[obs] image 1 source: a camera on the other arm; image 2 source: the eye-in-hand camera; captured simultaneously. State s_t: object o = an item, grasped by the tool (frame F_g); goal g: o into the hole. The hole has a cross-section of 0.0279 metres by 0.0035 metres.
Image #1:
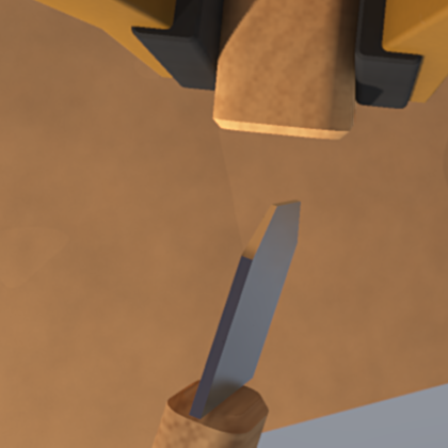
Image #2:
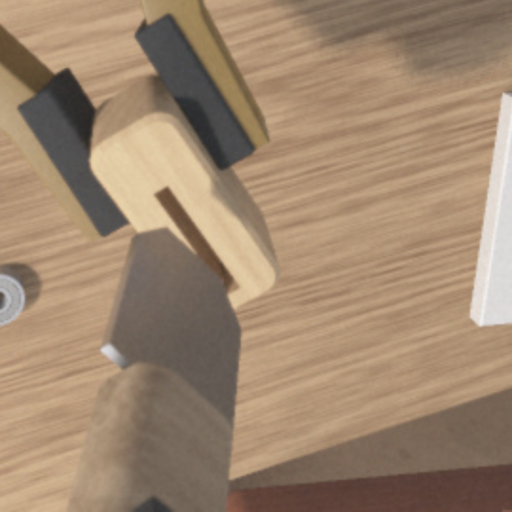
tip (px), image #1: (286, 202)
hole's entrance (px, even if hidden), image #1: (290, 126)
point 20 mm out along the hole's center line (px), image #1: (279, 243)
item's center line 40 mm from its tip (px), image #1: (211, 432)
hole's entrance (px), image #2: (197, 242)
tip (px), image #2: (192, 254)
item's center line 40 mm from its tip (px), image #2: (160, 442)
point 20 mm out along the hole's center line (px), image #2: (207, 305)
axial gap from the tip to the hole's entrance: 12 mm
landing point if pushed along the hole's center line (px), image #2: (188, 219)
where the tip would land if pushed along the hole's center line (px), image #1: (293, 128)
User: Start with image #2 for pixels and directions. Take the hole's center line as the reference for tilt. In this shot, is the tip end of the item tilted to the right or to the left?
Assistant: It's tilted to the right.
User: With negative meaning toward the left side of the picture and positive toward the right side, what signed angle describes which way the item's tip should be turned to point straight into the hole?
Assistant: -11.7°
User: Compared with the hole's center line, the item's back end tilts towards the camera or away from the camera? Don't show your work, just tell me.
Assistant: away
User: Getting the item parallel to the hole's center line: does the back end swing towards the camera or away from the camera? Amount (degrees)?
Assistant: towards, 4.9 degrees
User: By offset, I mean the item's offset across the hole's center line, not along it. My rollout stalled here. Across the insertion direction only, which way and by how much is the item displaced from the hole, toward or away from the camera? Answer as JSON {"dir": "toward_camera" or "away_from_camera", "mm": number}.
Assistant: {"dir": "toward_camera", "mm": 5}
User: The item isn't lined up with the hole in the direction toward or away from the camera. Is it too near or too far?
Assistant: Too near
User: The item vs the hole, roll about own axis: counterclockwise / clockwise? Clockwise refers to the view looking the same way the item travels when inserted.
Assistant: counterclockwise
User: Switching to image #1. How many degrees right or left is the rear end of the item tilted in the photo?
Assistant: 12.7° left.
